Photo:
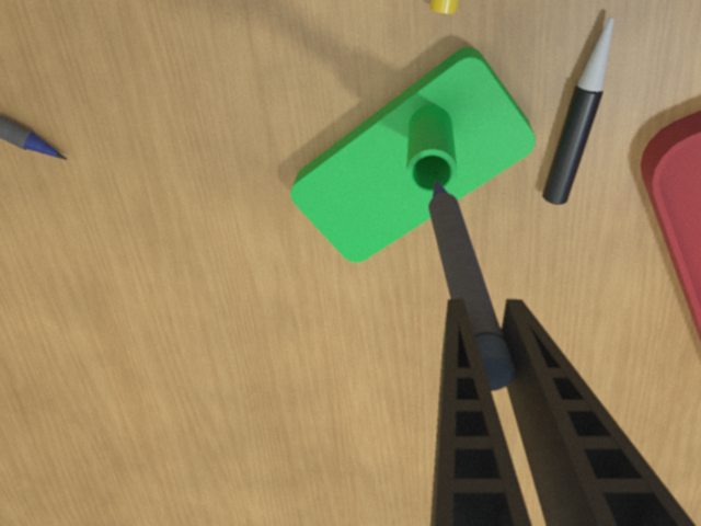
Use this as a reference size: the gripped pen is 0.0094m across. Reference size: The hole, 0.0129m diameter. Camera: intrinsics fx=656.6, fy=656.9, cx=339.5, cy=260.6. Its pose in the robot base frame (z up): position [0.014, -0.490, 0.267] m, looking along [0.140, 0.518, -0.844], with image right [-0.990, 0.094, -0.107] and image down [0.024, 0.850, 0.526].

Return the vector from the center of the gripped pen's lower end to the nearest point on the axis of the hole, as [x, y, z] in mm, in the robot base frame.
[1.4, -0.2, 0.0]
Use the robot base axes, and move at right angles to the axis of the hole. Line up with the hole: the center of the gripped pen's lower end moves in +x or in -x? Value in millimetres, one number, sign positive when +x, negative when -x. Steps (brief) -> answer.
Move right ≈ -1.4 mm, along [-1.00, -0.01, 0.00]
Move away from the camera ≈ -0.2 mm, along [-0.01, 1.00, 0.00]
x: -1.4 × -1.0 + -0.2 × -0.01 = 1.4 mm
So: 1.4
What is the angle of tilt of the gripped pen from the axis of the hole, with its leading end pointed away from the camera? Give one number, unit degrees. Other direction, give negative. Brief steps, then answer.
If it were straight, the gripped pen would be seen about 25° from end-on
It's seen about 26° from end-on
Its tail end leans 26 - 25 = 1° away from the camera, so its leading end points towards the camera
So: -1
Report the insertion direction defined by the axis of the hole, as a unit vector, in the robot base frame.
[0.00, 0.00, -1.00]
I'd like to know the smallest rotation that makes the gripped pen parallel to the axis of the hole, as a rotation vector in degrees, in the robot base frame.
[1, 6, 0]
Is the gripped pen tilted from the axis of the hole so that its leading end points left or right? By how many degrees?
6 deg left
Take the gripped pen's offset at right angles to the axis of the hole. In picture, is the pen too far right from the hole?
Yes
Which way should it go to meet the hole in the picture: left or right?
Left
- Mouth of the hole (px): (431, 173)
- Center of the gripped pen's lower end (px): (436, 181)
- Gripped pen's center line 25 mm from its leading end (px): (446, 217)
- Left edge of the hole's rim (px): (412, 174)
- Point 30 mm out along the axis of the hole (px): (432, 214)
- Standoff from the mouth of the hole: 6.2 mm
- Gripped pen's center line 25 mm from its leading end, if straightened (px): (437, 217)
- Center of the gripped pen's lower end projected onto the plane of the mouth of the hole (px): (435, 173)
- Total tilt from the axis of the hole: 6 deg
